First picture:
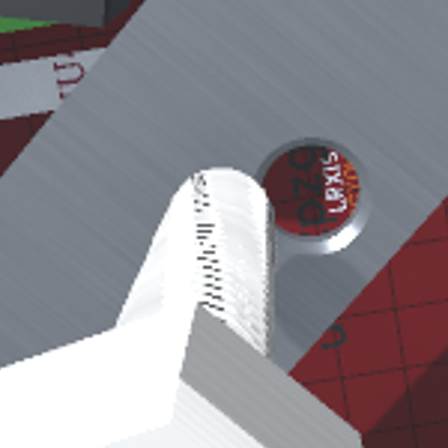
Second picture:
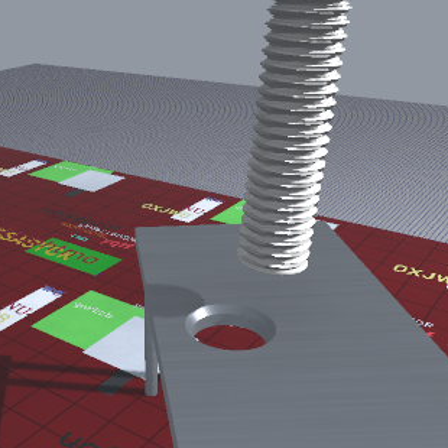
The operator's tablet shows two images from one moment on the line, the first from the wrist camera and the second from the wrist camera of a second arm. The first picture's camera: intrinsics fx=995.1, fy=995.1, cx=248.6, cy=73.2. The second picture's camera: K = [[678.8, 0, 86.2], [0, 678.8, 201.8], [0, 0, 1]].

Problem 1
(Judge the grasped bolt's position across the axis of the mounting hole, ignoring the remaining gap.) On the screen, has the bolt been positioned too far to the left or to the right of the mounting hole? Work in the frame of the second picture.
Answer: It has been positioned too far to the right.
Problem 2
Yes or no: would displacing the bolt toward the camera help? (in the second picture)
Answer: Yes
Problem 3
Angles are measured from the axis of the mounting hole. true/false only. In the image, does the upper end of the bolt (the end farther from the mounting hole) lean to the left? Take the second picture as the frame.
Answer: false
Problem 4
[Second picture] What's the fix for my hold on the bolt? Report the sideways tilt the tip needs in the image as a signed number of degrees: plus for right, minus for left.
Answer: 3.9°
